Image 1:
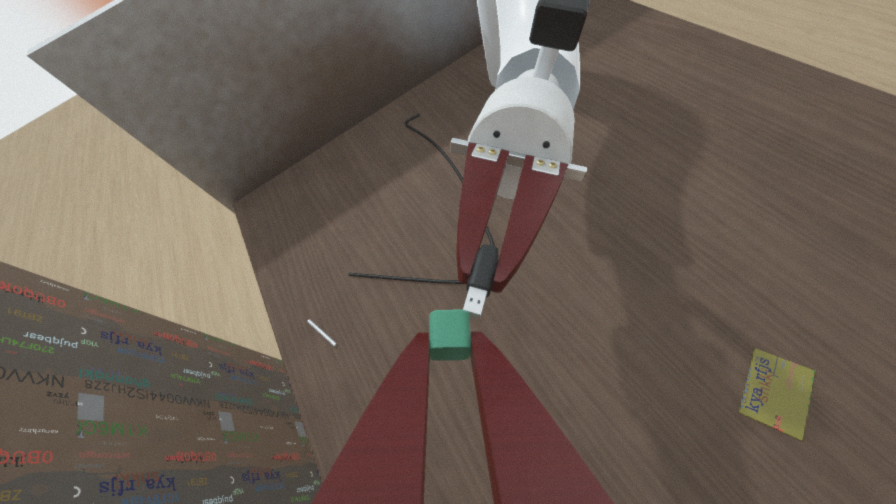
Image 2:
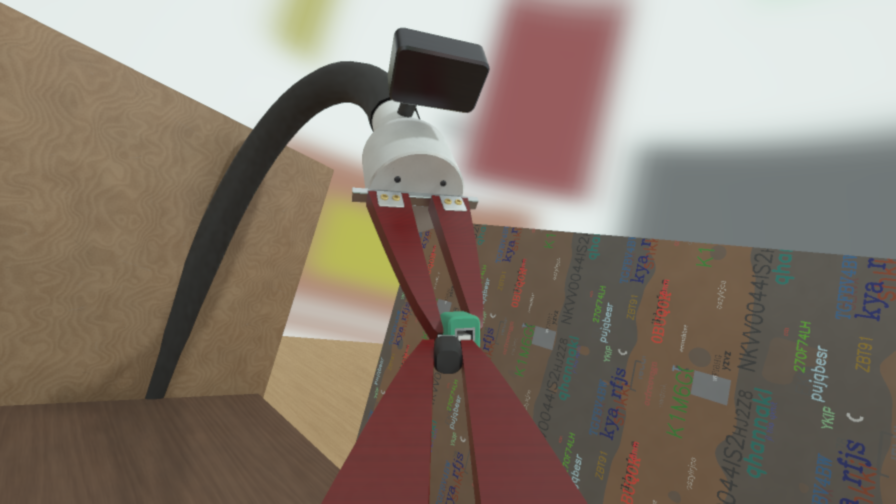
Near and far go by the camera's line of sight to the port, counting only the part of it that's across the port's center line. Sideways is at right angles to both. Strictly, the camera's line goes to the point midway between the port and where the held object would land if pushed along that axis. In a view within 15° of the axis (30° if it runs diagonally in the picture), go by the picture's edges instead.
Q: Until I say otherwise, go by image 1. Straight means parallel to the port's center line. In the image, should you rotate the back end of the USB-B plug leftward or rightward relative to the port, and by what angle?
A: Leftward, 18°
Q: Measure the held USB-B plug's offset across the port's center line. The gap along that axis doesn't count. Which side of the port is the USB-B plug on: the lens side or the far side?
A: the far side
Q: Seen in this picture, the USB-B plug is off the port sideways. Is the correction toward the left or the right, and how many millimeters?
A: Toward the left, 9.9 mm
